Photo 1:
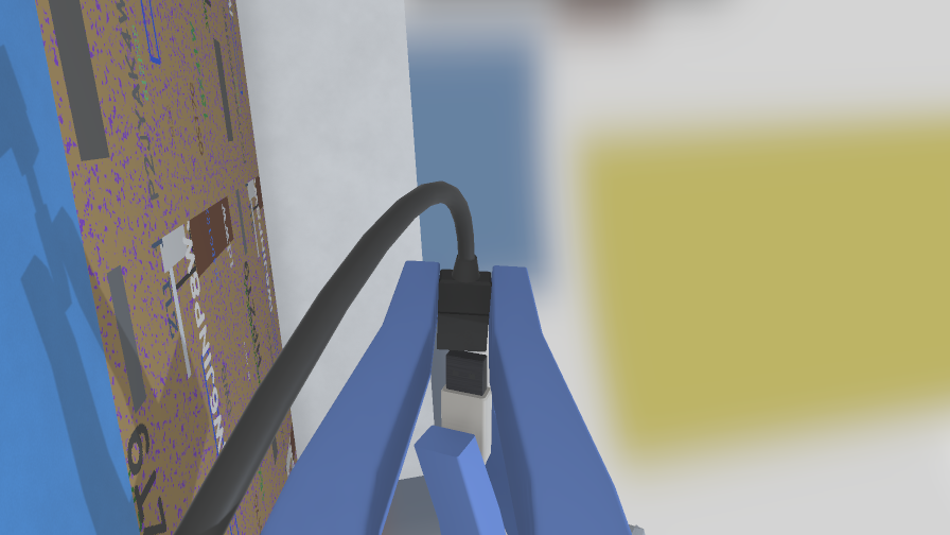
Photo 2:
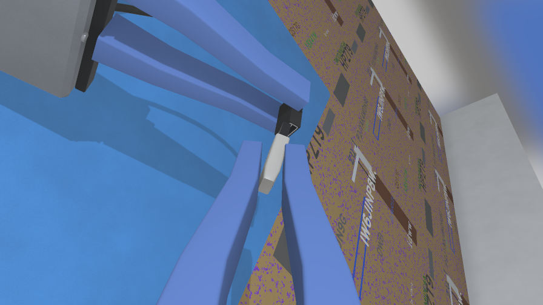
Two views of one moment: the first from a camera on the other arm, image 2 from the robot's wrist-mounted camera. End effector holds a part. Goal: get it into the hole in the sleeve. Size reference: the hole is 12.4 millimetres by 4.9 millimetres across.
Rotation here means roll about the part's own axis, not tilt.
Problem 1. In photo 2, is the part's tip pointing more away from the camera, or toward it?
Away
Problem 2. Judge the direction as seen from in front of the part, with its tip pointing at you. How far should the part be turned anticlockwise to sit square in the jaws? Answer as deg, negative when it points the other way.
-14
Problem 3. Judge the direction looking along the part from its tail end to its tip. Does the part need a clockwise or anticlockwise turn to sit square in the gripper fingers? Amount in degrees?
Anticlockwise, 14 degrees
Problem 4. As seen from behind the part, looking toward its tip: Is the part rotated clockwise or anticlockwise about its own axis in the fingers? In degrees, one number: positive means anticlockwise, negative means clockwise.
-14
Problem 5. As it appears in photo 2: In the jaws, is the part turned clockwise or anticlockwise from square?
Clockwise
